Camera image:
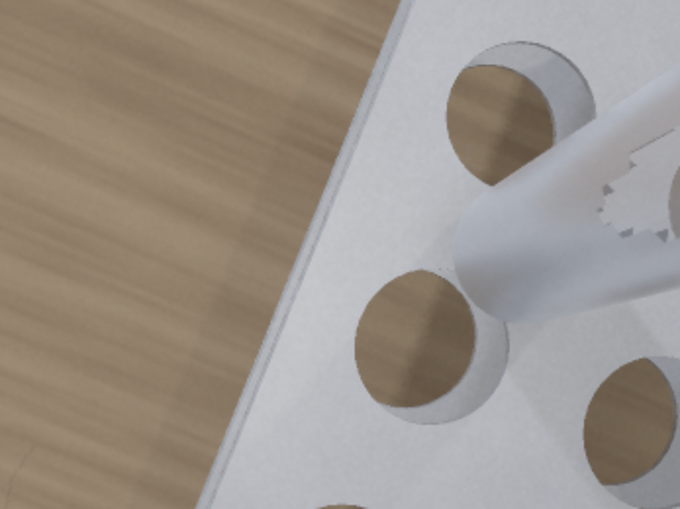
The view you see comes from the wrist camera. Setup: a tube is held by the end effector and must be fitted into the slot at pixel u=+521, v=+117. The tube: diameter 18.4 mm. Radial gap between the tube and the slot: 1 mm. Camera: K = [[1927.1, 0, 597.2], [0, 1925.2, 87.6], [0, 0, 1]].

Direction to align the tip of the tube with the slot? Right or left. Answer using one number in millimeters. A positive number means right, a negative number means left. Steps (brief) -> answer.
Tip at (522,252), slot at (521,117)
Gap along the axis ≈ 8.1 mm
Pushed straight in, it lands at (512,253)
Its miss has a component of 8.9 px left
Scale that way ≈ 7.46 px/mm
Offset = 8.9 / 7.46 = 1.2 mm
Final answer: 1.2

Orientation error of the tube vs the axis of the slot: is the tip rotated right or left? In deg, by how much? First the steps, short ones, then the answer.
Tip at (522,252)
50 mm back along its center line: (615,212)
If it were straight, that would be at (603,248)
The difference has a component of 12.1 px right
At about 9.53 px/mm, that's 12.1 / 9.53 = 1.3 mm
Its tail end leans asin(1.3 / 50) = 1° that way, so its tip points left
Final answer: Left, 1 degree

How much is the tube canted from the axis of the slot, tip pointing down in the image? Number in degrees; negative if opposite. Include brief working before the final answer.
Tip at (522,252)
50 mm back along its center line: (615,212)
If it were straight, that would be at (603,248)
The difference has a component of 36.6 px up in the image
At about 9.76 px/mm, that's 36.6 / 9.76 = 3.8 mm
Its tail end leans asin(3.8 / 50) = 4° that way, so its tip points down in the image
Final answer: 4

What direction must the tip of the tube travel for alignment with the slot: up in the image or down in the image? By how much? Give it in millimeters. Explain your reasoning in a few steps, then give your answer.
Tip at (522,252), slot at (521,117)
Gap along the axis ≈ 8.1 mm
Pushed straight in, it lands at (512,253)
Its miss has a component of 136.3 px down in the image
Scale that way ≈ 7.55 px/mm
Offset = 136.3 / 7.55 = 18.1 mm
Final answer: Up, 18.1 mm

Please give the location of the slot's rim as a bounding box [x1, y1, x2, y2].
[446, 41, 596, 193]

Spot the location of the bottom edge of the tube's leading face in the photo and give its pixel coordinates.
(523,317)

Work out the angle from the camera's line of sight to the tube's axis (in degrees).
12 degrees

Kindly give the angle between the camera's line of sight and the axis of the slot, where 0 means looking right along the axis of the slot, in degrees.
10 degrees

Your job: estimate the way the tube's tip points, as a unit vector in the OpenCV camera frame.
[-0.23, 0.17, 0.96]
